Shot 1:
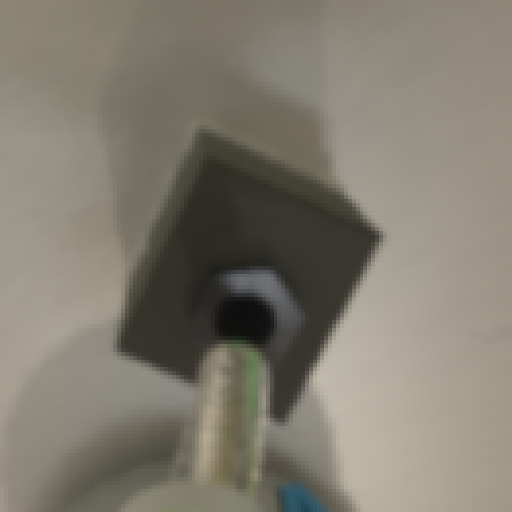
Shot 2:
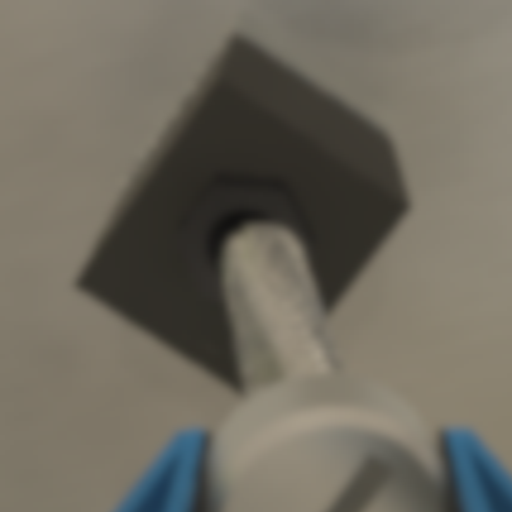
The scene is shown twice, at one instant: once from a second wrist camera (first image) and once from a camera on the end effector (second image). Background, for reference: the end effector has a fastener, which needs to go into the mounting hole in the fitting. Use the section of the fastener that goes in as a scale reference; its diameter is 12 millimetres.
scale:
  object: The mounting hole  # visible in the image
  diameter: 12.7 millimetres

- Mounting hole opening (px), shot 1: (245, 322)
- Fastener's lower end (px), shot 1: (235, 372)
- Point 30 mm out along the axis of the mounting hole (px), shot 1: (258, 380)
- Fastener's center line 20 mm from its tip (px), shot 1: (225, 421)
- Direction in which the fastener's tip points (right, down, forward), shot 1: [0.19, -0.24, 0.95]
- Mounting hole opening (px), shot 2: (244, 246)
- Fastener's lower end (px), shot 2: (262, 260)
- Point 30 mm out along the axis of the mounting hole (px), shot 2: (231, 323)
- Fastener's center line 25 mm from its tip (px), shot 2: (281, 331)
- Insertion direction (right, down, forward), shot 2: [0.05, -0.21, 0.98]
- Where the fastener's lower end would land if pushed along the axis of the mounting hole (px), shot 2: (266, 225)
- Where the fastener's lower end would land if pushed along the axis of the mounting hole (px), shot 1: (230, 342)

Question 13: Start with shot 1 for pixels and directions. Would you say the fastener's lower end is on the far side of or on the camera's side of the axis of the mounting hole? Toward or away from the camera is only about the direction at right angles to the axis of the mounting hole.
Far side

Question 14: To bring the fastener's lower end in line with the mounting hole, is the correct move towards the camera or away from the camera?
Towards

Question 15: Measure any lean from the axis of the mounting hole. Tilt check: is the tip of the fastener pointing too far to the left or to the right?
right

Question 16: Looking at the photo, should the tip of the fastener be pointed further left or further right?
It should be pointed further left.
